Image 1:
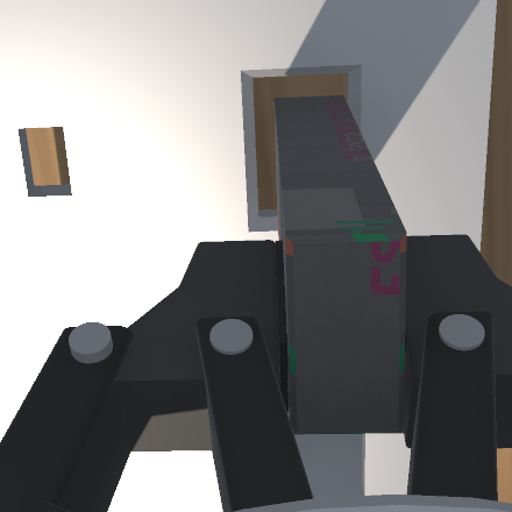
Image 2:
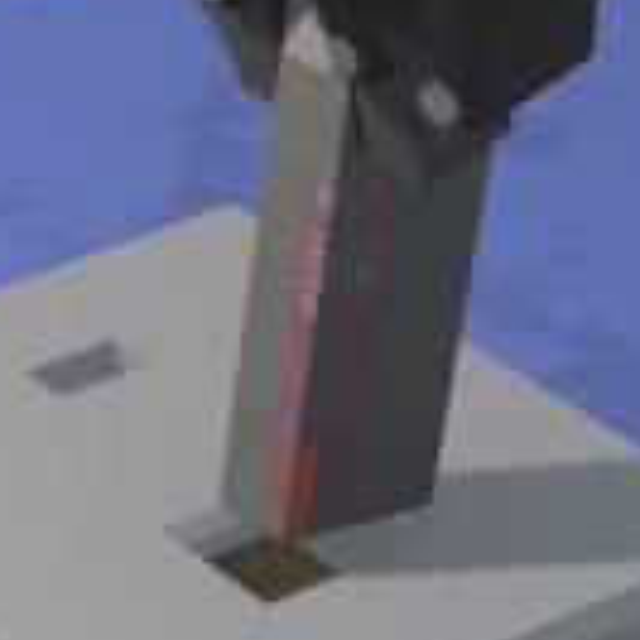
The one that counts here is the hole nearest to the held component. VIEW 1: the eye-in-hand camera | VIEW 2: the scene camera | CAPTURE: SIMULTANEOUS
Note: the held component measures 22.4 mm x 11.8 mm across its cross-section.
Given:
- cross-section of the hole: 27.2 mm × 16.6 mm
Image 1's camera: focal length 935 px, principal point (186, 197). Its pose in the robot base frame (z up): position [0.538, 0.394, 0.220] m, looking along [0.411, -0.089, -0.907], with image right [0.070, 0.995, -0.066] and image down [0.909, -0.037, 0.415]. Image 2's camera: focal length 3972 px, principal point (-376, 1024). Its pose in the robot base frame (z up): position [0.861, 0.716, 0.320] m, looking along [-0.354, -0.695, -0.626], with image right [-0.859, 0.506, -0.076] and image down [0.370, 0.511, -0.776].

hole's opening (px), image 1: (302, 151)
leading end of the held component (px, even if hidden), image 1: (309, 158)
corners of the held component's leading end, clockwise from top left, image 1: (277, 100), (339, 98), (340, 214), (281, 216)
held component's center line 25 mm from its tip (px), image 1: (318, 200)
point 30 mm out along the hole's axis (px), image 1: (311, 226)
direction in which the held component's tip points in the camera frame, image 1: [0.07, -0.29, 0.95]
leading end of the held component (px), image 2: (324, 507)
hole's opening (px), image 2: (318, 524)
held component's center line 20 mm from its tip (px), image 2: (348, 352)
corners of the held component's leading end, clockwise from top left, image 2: (226, 507), (366, 471), (422, 508), (281, 545)
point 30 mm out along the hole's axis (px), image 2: (327, 299)
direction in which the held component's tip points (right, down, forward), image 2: [-0.04, 0.82, 0.58]
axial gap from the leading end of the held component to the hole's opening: 0.29 cm
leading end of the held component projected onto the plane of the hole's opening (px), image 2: (323, 528)
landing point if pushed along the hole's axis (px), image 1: (308, 152)

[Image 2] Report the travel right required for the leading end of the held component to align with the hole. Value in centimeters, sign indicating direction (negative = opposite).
-0.06

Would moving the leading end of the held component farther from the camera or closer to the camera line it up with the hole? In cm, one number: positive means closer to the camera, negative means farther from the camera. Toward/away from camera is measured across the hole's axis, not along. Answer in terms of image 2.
-0.10

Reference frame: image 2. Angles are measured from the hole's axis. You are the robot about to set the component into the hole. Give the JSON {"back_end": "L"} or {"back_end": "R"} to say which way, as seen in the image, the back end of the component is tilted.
{"back_end": "R"}

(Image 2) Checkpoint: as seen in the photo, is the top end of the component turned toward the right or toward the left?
right

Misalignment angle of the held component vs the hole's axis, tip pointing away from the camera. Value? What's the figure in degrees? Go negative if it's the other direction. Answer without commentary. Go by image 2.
-5

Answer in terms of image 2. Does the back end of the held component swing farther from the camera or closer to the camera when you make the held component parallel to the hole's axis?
closer

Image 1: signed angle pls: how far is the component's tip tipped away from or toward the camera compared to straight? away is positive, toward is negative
+7°
